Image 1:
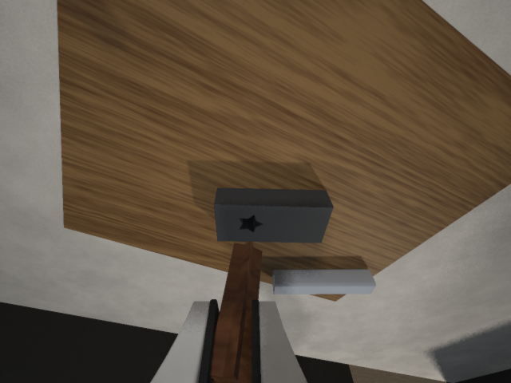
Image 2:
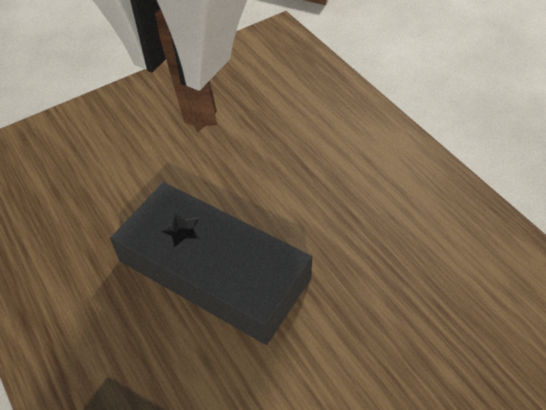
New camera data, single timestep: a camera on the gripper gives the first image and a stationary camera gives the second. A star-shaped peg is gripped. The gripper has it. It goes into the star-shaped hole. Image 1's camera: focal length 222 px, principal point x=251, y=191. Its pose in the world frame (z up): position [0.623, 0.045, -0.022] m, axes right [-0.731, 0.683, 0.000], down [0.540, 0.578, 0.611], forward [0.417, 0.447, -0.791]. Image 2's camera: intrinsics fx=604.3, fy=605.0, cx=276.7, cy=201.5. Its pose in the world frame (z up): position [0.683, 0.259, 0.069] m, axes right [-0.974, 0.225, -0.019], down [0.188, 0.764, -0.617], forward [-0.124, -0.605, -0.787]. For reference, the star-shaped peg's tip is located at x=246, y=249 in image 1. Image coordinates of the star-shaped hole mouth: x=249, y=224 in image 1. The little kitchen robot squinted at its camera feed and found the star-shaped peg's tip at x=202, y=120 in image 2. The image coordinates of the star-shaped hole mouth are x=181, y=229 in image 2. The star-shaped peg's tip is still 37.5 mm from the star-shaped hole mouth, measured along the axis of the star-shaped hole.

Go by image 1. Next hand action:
Swing the star-shaped peg's back end 6° right, pivoting on its leading end. Shift the star-shaped peg 1.3 mm right and 23.2 mm away from the camera. Then slide it straight in.
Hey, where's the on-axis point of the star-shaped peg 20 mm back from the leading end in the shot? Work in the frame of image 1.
x=240, y=295
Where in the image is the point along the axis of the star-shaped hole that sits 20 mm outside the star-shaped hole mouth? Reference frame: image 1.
x=249, y=250
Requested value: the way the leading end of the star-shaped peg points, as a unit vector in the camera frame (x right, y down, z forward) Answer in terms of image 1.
[0.10, -0.60, 0.79]
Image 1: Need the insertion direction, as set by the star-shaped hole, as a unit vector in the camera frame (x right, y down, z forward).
[0.00, -0.61, 0.79]
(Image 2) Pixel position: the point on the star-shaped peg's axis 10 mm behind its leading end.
x=196, y=98
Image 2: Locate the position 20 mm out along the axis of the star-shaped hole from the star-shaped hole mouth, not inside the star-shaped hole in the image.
x=173, y=196
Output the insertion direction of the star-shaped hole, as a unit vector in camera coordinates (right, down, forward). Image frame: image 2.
[0.02, 0.62, 0.79]
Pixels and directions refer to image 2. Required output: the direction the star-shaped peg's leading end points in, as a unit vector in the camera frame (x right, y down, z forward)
[0.10, 0.66, 0.74]
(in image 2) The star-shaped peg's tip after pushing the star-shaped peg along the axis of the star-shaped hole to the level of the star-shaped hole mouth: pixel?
x=213, y=187
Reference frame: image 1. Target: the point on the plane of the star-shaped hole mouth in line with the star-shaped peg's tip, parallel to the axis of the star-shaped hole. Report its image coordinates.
x=247, y=195
